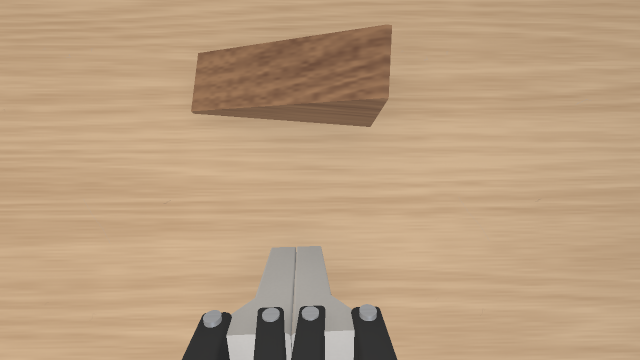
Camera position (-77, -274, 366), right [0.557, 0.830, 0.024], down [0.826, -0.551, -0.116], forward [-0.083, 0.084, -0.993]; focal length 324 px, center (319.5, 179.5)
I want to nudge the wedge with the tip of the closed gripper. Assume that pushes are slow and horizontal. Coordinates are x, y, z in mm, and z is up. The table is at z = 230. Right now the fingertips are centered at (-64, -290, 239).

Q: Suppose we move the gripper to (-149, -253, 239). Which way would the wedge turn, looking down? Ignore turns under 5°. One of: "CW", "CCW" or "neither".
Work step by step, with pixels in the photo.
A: The push goes from (297, 268) to (258, 44).
In the photo, it goes mostly up.
The center of mass is at (309, 82).
The push's line passes left of the center of mass.
Pushing up, left of the center of mass, turns it clockwise.
Answer: CW

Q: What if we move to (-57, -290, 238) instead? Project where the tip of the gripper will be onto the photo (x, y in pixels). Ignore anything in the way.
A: (307, 283)
